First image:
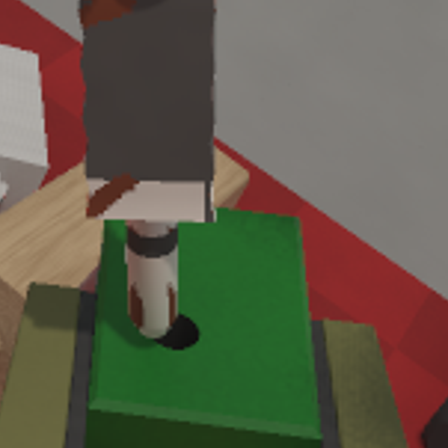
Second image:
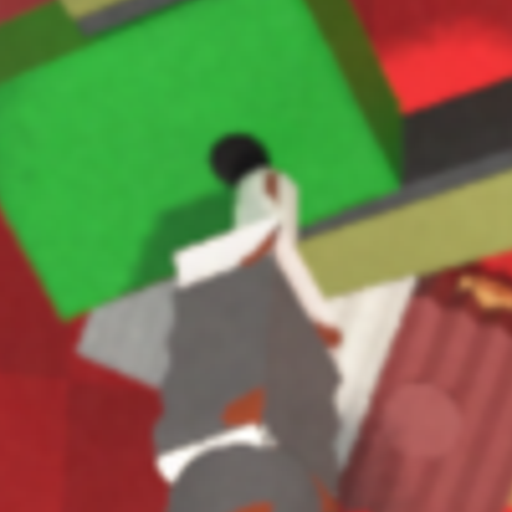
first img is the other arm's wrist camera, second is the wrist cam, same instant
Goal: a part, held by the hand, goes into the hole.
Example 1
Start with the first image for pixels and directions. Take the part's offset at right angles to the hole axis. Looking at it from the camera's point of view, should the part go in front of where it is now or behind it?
behind
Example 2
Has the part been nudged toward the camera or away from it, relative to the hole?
Toward it
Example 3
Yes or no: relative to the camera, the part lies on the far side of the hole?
No
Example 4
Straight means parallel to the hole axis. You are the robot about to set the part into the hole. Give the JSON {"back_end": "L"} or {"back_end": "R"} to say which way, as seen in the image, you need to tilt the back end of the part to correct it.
{"back_end": "R"}
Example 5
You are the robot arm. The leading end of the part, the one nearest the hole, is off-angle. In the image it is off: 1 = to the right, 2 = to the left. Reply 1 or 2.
1
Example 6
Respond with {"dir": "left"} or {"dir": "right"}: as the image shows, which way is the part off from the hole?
{"dir": "left"}
